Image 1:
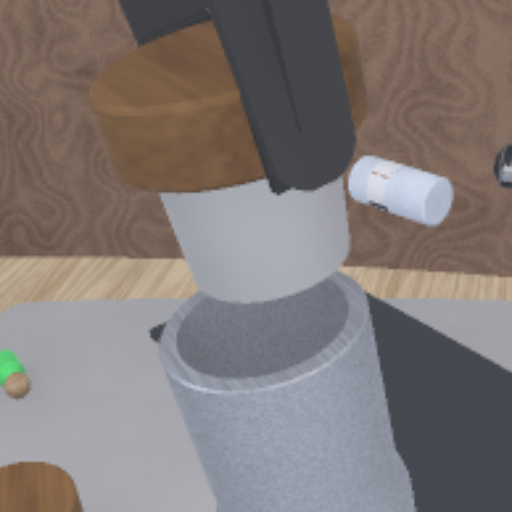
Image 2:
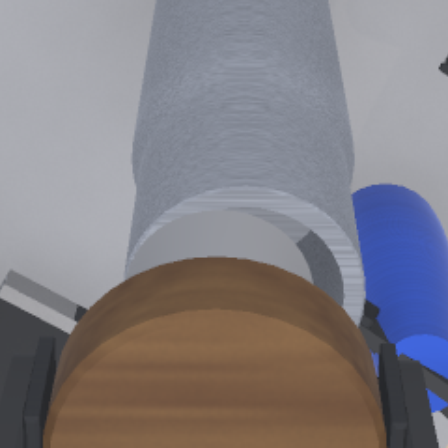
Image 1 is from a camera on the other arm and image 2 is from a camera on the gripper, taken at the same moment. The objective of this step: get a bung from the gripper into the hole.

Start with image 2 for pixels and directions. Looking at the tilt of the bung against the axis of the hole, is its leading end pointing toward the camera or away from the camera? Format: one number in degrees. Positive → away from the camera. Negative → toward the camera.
0
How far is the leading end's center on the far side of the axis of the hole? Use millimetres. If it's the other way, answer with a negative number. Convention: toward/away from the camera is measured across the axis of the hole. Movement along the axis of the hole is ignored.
-5.8
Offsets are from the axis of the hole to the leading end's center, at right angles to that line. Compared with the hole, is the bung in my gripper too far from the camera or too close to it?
It's too close to the camera.
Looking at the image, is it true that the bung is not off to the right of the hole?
Yes
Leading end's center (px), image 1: [270, 255]
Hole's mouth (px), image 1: [261, 320]
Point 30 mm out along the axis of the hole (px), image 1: [217, 164]
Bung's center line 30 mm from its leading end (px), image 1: [229, 93]
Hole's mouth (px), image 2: [244, 296]
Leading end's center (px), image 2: [219, 294]
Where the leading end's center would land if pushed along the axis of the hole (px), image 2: [219, 262]
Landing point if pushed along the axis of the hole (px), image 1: [281, 297]
